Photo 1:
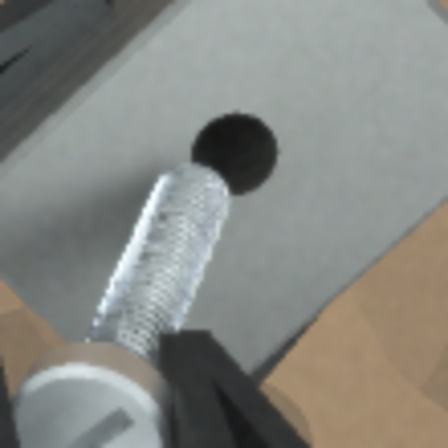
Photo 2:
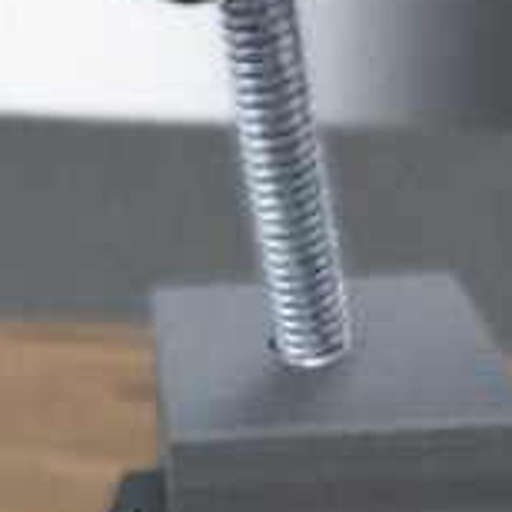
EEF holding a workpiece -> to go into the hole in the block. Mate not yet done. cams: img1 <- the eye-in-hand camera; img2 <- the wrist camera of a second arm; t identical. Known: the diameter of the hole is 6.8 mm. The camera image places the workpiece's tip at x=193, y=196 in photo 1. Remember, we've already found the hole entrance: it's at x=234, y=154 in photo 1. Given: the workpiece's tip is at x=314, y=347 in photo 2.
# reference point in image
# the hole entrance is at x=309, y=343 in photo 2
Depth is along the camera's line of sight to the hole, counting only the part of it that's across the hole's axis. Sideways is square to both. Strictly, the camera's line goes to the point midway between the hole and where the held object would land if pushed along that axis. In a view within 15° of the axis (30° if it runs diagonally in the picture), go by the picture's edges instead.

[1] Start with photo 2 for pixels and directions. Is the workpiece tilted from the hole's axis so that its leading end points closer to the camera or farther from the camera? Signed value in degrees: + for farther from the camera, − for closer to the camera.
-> 18
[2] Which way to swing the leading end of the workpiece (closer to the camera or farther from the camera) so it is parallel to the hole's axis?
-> closer
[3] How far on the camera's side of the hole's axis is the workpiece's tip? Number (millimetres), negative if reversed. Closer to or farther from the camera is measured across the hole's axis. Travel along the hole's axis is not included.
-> 4.5
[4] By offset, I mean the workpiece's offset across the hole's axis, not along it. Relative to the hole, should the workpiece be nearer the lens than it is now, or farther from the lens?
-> Farther
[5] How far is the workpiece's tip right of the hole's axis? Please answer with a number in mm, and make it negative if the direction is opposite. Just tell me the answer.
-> 0.4
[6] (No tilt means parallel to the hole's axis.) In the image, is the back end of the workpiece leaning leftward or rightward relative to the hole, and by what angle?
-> Leftward, 7°
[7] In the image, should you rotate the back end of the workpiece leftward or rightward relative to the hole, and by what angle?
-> Rightward, 7°
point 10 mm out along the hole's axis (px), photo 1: x=257, y=194
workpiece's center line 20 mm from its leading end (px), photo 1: x=146, y=304
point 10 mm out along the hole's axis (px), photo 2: x=307, y=224
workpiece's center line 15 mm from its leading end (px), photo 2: x=287, y=188
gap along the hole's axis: 1.0 mm
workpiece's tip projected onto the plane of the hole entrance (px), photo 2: x=314, y=359
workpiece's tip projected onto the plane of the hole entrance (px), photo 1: x=191, y=192
